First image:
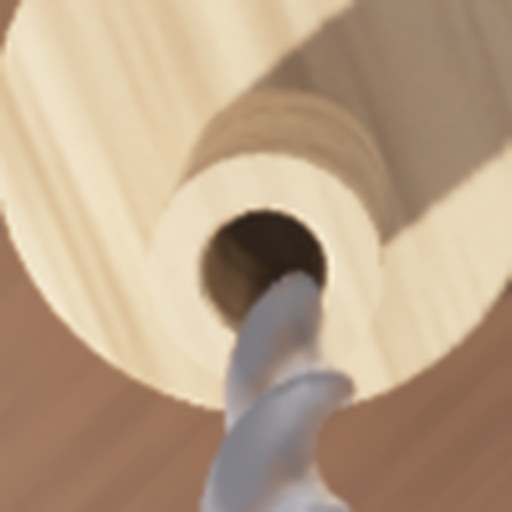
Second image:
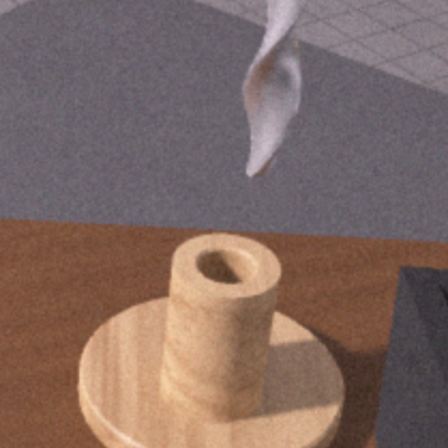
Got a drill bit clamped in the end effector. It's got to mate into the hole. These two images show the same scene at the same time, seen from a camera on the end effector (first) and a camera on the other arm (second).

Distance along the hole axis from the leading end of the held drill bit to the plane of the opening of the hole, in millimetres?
19.9 mm

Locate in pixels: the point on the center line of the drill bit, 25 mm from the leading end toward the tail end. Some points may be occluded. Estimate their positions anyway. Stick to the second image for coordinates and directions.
(282,16)

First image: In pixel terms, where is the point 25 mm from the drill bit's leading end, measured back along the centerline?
(282,467)

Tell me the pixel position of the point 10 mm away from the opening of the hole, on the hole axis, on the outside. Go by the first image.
(257,307)

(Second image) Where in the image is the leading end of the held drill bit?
(261,162)

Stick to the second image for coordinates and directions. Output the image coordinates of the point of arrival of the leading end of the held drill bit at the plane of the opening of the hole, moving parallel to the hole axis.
(246,267)

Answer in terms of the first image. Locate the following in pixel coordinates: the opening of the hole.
(265,272)

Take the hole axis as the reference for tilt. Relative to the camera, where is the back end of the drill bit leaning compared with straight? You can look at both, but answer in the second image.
Toward the camera

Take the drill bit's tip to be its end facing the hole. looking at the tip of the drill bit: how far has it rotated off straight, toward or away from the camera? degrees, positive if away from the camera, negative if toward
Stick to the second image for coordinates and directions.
+3°

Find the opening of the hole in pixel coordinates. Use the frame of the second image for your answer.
(226,264)

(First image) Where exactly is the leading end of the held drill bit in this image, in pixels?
(296,332)

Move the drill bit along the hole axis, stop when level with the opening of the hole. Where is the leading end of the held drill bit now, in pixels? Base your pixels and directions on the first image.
(307,262)

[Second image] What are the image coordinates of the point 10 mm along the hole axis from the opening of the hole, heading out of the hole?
(233,213)
